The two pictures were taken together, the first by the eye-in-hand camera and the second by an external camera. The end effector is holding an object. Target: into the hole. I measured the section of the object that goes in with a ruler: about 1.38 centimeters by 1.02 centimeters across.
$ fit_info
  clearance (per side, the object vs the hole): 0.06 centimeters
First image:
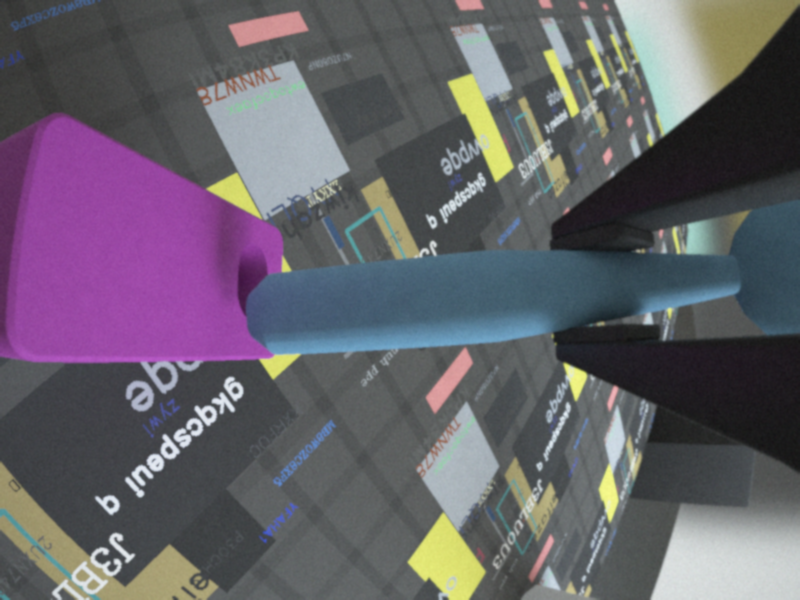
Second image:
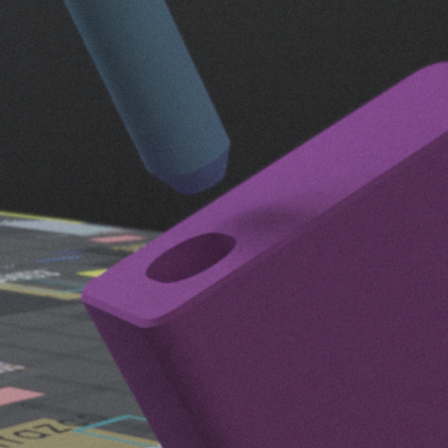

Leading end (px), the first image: [255, 315]
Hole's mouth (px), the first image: [253, 281]
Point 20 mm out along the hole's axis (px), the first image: [348, 277]
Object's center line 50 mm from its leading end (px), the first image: [559, 290]
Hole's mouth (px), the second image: [190, 257]
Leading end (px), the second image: [200, 181]
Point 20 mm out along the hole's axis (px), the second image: [121, 124]
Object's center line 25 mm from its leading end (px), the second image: [121, 16]
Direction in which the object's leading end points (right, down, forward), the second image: [0.44, 0.83, 0.35]
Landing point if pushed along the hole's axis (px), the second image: [218, 217]
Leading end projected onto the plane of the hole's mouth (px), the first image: [228, 315]
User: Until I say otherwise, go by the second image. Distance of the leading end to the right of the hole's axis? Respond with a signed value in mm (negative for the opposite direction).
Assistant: +5.8
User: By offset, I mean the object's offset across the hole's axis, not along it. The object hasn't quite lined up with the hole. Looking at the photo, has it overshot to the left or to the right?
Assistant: It has overshot to the right.
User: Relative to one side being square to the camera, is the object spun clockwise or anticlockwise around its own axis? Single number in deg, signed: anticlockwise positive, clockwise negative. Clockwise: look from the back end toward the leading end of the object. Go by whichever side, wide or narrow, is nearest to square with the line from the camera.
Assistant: +20
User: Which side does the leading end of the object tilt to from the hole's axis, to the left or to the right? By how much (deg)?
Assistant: Left, 1°
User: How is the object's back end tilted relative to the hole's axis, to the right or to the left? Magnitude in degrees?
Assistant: Right, 1°
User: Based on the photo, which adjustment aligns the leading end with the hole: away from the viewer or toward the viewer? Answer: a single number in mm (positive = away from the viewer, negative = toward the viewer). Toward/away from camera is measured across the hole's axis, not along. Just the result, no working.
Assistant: -9.6
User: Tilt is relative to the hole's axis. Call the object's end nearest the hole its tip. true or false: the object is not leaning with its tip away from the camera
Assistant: false
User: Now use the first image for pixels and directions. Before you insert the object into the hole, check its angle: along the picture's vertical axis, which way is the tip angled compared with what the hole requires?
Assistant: Down
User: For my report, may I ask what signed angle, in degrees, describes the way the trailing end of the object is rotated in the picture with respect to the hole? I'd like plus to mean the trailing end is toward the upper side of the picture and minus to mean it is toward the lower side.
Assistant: +4°
